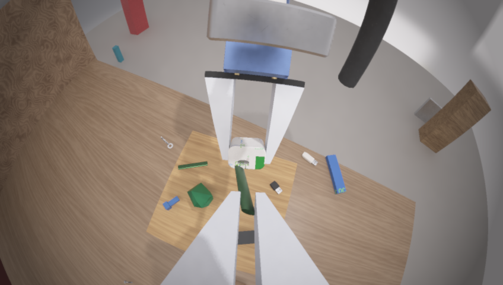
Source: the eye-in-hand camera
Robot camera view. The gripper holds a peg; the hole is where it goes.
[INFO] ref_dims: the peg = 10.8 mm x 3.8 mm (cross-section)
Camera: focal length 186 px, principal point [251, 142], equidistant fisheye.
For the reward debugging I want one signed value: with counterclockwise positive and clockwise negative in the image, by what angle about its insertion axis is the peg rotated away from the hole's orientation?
-27°
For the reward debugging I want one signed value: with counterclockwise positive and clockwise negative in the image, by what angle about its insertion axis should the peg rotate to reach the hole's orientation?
27°
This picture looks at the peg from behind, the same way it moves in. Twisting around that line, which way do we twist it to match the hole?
Counterclockwise.
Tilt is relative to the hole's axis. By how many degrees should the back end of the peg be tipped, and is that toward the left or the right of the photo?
8°, toward the left.
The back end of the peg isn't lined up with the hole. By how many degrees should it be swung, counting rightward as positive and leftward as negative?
-8°
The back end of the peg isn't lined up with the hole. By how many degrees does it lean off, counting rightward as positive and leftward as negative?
+8°
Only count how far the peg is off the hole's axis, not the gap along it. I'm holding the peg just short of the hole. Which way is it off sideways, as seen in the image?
Left.
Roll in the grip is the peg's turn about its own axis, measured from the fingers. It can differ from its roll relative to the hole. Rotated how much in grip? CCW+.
-27°
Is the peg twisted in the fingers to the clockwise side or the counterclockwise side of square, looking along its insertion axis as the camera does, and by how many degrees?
the clockwise side, 27 degrees
